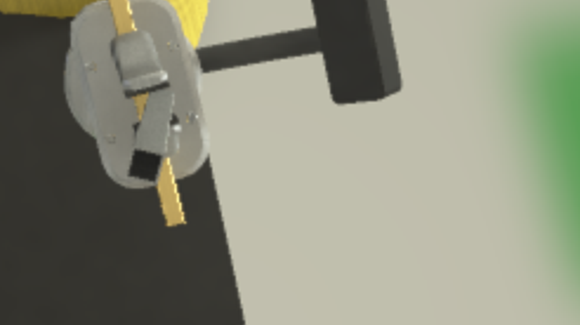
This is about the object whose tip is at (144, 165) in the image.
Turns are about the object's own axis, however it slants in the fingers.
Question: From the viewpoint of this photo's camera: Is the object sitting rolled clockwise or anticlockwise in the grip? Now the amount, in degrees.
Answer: 28° clockwise
